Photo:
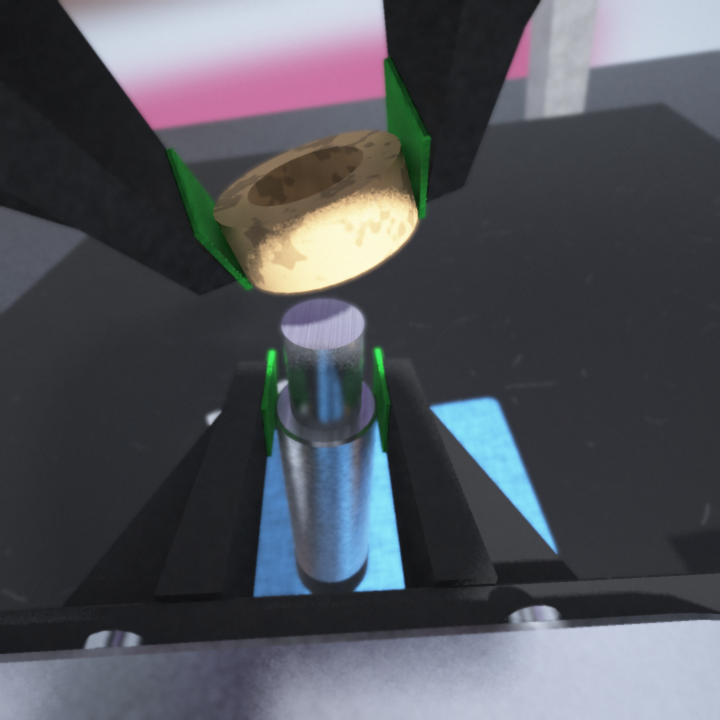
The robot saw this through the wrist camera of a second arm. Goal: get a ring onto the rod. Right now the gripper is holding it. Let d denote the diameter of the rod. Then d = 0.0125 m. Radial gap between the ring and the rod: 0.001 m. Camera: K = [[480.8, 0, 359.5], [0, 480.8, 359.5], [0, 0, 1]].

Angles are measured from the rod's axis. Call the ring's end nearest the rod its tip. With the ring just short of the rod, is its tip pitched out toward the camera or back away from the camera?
Out toward the camera
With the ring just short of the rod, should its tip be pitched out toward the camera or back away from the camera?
Back away from the camera
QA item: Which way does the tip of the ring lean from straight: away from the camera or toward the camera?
The tip leans 2° toward the camera.
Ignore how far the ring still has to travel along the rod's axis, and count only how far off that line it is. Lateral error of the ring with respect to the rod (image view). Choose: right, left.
Right
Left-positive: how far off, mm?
-1 mm
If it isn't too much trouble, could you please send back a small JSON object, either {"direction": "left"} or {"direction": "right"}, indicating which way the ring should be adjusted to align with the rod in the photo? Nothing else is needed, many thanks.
{"direction": "left"}
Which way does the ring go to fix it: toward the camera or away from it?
Away from the camera, 2 mm.
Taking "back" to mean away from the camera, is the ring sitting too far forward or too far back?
too far forward
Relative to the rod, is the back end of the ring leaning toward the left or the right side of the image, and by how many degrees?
Toward the left side, 19 degrees
